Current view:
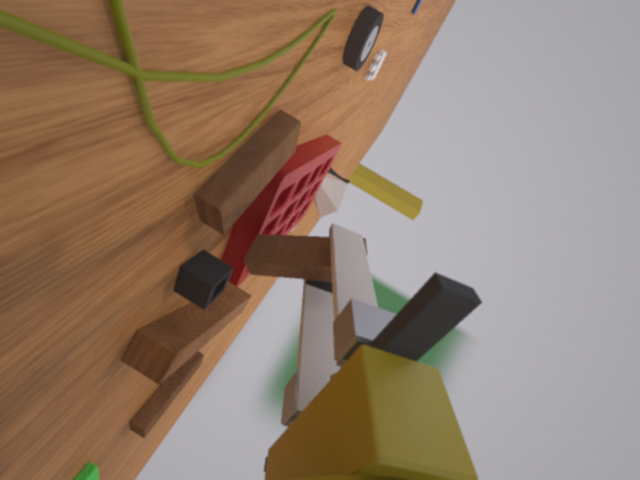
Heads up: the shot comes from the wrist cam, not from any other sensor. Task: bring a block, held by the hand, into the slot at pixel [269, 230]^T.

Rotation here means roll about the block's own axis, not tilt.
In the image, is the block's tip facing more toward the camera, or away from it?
Away

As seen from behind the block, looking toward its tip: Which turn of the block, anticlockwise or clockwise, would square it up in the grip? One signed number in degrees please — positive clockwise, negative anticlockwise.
20

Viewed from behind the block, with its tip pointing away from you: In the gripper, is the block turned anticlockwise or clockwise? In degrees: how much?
Anticlockwise, 20°
